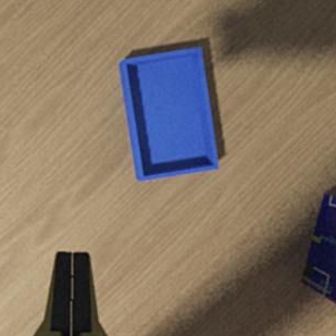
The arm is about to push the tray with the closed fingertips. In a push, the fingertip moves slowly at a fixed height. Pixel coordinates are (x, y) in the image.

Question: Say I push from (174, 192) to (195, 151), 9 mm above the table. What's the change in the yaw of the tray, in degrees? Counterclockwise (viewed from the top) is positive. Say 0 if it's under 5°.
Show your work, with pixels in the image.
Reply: In the image, it goes mostly up.
The center of mass is at (166, 115).
The push's line passes right of the center of mass.
Pushing up, right of the center of mass, turns it counterclockwise.
Answer: 16
